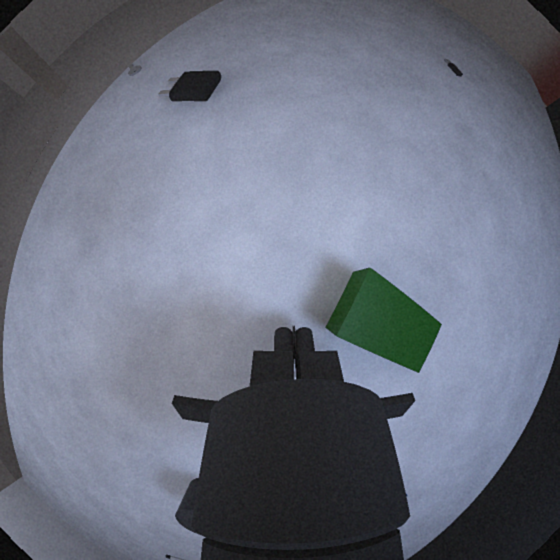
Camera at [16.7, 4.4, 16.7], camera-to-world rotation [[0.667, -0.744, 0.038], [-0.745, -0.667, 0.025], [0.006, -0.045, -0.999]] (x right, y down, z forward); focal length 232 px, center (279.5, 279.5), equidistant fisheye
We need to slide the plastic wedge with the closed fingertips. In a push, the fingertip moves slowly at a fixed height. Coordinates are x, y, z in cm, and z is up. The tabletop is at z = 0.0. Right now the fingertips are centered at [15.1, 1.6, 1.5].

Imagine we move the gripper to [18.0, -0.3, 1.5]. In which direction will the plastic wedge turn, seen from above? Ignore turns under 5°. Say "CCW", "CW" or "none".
none
